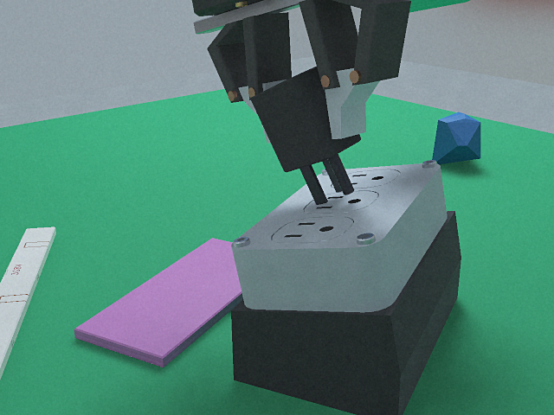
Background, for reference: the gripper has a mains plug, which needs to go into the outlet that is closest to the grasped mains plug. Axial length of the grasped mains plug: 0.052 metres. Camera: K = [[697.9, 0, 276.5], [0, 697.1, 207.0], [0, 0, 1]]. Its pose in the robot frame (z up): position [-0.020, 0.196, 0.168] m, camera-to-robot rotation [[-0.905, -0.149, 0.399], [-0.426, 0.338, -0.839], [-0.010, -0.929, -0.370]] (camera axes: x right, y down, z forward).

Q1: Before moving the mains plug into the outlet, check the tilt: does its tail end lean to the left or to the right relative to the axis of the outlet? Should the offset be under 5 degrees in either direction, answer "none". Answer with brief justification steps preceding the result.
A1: Tip at [340, 195]
50 mm back along its center line: [290, 84]
If it were straight, that would be at [318, 76]
The difference has a component of 30.2 px to the left
At about 2.5 px/mm, that's 30.2 / 2.5 = 12.1 mm
Its tail end leans asin(12.1 / 50) = 14° that way, so its tip points to the right
Answer: Left
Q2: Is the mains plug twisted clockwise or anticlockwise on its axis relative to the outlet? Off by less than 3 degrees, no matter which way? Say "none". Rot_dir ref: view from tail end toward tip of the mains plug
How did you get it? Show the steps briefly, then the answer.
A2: Across its tip, its midline runs from [328, 202] to [351, 188]
Matched to the outlet, that would run from [334, 201] to [346, 190]
So it's rolled about 23° clockwise
Answer: Clockwise
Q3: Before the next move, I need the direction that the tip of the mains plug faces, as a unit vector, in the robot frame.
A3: [-0.46, 0.01, -0.89]
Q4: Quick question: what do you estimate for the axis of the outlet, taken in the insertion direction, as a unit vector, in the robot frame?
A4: [-0.20, 0.00, -0.98]
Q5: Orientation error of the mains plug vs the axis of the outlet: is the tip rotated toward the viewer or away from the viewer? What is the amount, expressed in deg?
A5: Toward, 7 degrees
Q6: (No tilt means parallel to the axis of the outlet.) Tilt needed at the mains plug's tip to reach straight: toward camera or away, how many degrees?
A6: Away, 7°
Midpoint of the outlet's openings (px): [341, 201]
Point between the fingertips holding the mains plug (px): [314, 137]
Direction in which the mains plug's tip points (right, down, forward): [0.42, 0.90, 0.14]
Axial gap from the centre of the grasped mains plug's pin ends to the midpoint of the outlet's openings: 2.8 mm
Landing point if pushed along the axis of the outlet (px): [341, 201]
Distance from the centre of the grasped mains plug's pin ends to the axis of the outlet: 0.1 mm
